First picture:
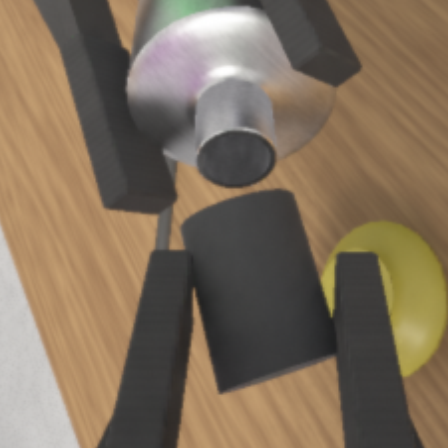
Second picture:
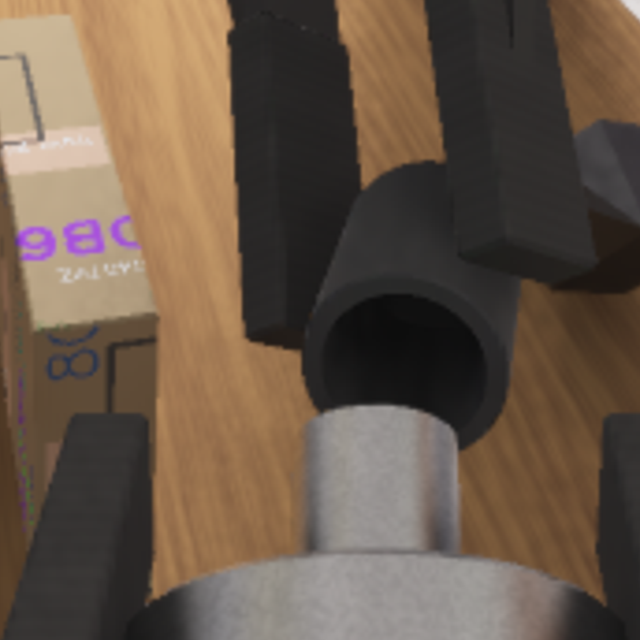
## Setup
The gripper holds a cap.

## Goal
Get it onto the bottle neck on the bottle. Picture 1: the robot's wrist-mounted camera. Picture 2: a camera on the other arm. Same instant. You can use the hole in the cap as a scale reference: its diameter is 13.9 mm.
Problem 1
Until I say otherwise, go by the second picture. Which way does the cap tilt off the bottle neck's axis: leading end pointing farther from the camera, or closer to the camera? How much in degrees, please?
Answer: closer, 31°
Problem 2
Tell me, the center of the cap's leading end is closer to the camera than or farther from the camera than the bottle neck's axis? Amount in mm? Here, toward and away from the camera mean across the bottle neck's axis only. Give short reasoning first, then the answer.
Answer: The second picture: leading end at [403, 370], bottle neck at [375, 440]
The first picture: leading end at [237, 210], bottle neck at [236, 159]
Let g be the gap along the axis, d the offset away from the second picture's camera, and s the offset to the right in the second picture
s ≈ 2.3 mm
In the second picture it looks 5.4 mm out along the axis: 0.9 g - 0.43 d = 5.4
In the first picture it looks 7.3 mm out along the axis: 0.69 g + 0.56 d + 0.46 s = 7.3
Solving: g = 7.1 mm, d = 2.4 mm
Answer: farther, 2.4 mm
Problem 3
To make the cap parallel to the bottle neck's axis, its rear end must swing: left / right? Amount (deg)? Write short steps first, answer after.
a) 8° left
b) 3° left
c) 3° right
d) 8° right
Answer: Leading end at [403, 370]
20 mm back along its center line: [431, 257]
If it were straight, that would be at [400, 168]
The difference has a component of 30.9 px right
At about 10.68 px/mm, that's 30.9 / 10.68 = 2.9 mm
Its rear end leans asin(2.9 / 20) = 8° that way, so its leading end points left
Answer: a
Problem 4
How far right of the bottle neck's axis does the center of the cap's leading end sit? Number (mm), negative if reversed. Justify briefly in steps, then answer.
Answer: Leading end at [403, 370], bottle neck at [375, 440]
Gap along the axis ≈ 7.1 mm
Pushed straight on, it lands at [404, 453]
Its miss has a component of 29.2 px right
Scale that way ≈ 12.72 px/mm
Offset = 29.2 / 12.72 = 2.3 mm
Answer: +2.3
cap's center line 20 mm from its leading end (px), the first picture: [275, 352]
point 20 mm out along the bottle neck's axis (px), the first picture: [242, 266]
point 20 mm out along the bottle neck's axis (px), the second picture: [375, 220]
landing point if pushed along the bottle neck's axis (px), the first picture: [235, 175]
